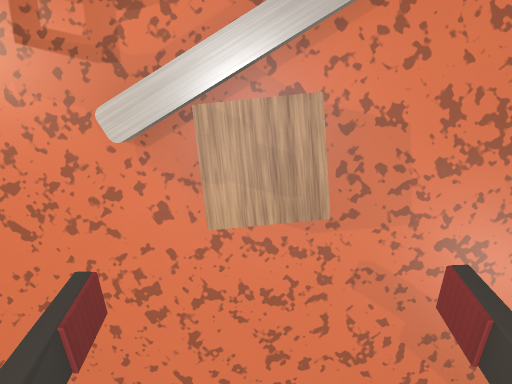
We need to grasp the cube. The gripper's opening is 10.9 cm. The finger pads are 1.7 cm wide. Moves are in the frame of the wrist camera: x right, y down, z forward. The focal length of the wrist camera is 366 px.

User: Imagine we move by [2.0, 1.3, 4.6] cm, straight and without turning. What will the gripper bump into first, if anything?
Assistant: Nothing

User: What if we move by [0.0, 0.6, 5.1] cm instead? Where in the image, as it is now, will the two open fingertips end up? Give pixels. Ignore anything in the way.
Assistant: [148, 274] and [384, 270]

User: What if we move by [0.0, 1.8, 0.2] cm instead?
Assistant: [105, 346] and [437, 340]

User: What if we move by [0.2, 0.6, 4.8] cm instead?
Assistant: [152, 276] and [392, 271]

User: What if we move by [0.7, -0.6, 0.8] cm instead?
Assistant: [132, 268] and [448, 263]
